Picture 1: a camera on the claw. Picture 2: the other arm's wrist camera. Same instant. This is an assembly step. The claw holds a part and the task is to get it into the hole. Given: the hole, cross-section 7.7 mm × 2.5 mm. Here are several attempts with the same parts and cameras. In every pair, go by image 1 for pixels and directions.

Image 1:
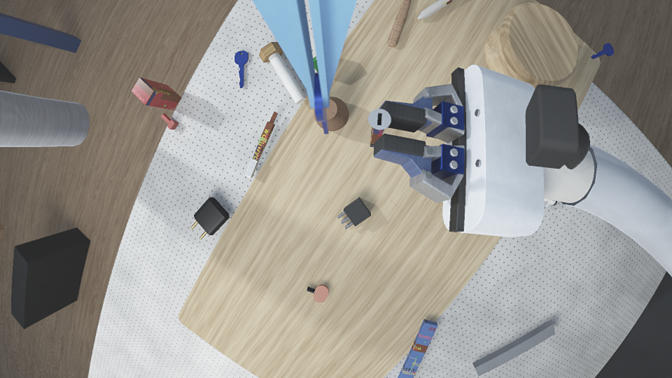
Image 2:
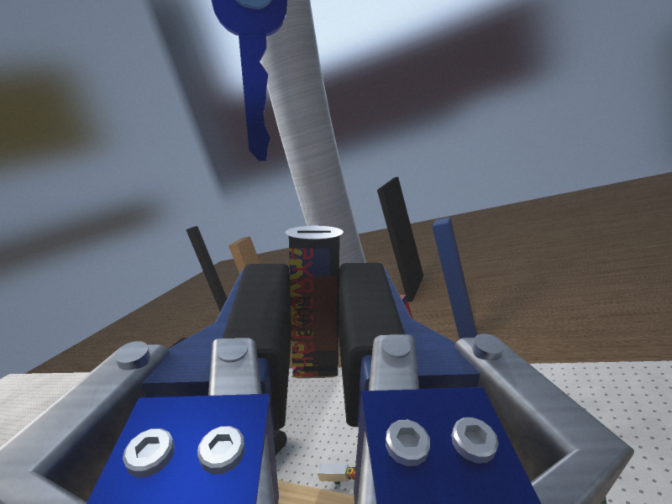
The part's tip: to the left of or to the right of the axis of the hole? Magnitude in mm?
Left, 28.9 mm

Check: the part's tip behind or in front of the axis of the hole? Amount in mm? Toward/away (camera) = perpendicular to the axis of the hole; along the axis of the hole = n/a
In front, 13.2 mm

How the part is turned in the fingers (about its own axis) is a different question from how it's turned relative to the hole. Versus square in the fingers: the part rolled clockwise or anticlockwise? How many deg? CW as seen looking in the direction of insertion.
0°
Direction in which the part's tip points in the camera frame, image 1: [0.04, 0.15, 0.99]

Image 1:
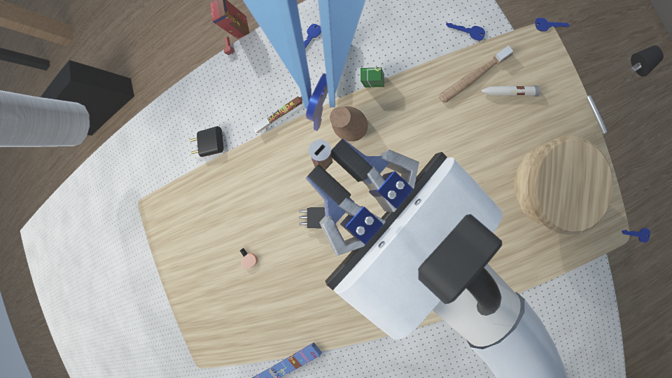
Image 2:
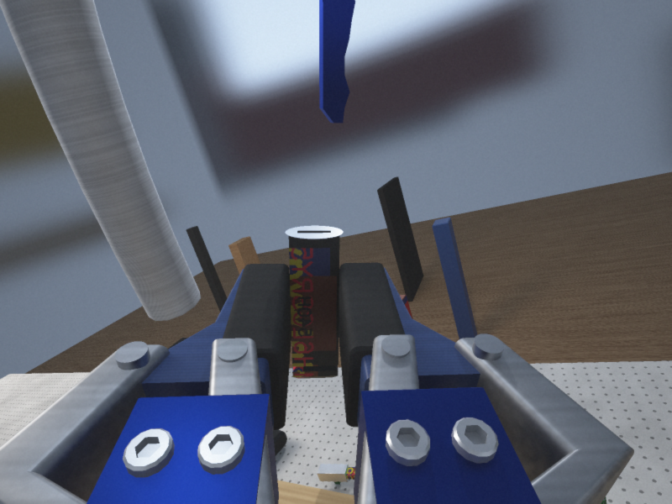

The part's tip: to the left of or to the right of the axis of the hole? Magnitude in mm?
Right, 2.5 mm

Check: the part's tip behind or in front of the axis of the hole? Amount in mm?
Behind, 5.5 mm

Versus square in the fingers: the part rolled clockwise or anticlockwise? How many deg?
Clockwise, 23°
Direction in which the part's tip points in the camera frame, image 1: [-0.06, 0.10, 0.99]

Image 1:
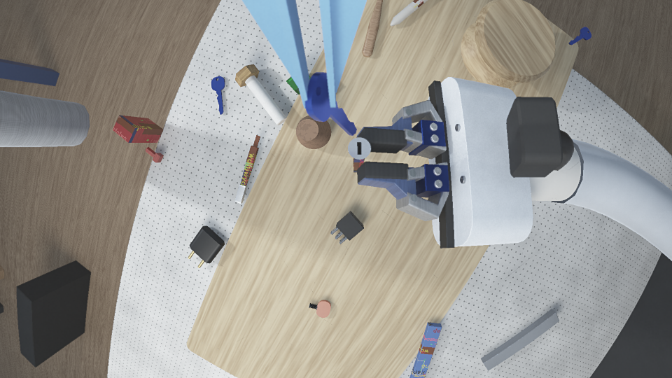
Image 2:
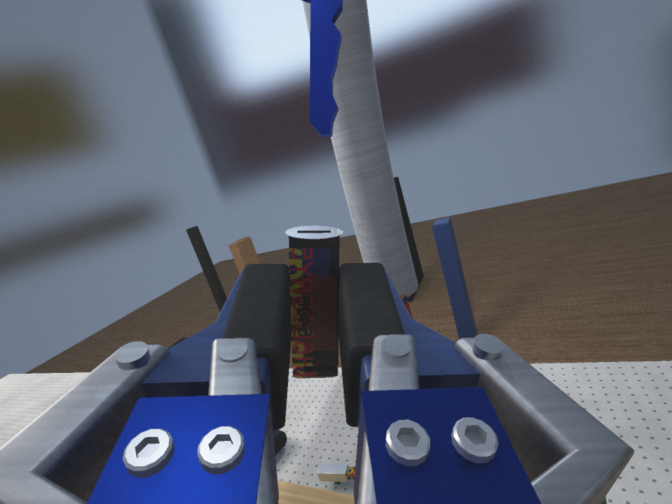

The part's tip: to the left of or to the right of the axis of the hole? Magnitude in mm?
Left, 3.2 mm

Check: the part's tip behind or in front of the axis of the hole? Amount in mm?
Behind, 2.6 mm

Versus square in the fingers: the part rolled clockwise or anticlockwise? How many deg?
Clockwise, 16°
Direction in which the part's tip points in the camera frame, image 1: [0.37, 0.18, 0.91]
